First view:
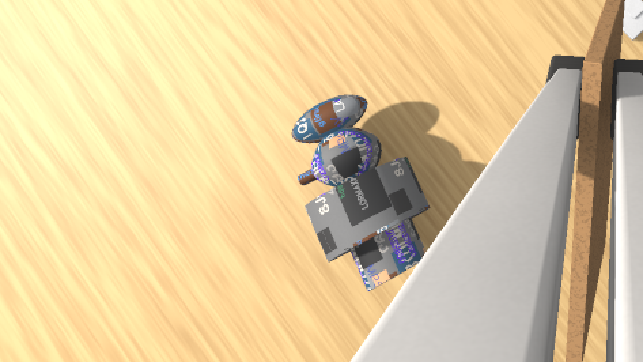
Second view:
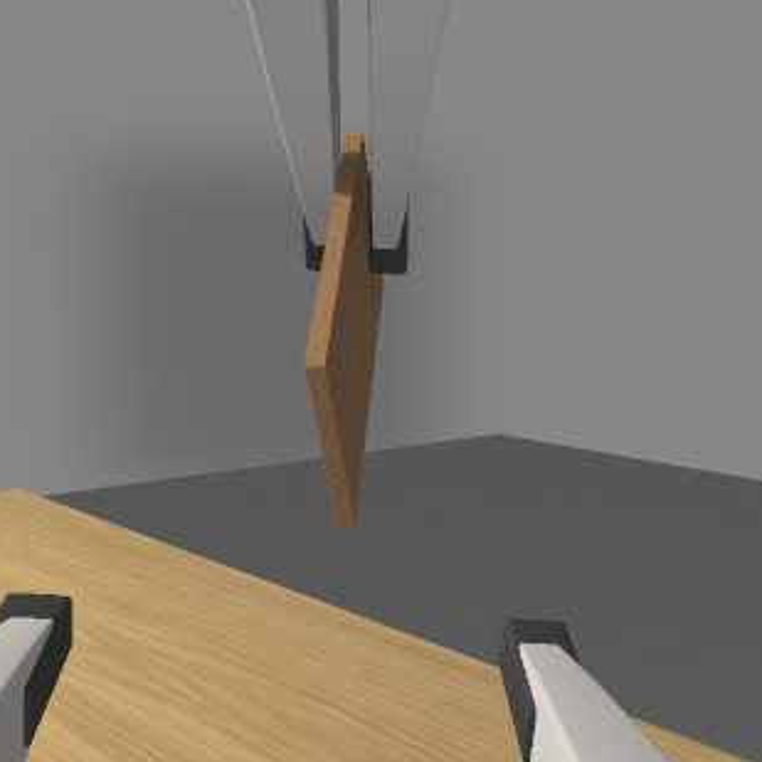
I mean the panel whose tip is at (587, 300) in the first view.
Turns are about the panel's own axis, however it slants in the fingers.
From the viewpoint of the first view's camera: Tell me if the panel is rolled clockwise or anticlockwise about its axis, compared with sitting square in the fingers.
Clockwise

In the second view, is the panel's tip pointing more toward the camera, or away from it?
Toward

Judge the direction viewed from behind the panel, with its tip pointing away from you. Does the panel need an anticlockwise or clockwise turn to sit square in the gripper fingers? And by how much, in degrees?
Anticlockwise, 6°

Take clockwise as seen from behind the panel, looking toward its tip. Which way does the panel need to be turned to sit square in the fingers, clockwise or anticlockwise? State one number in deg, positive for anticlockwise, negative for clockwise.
+6

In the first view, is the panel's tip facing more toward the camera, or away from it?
Away
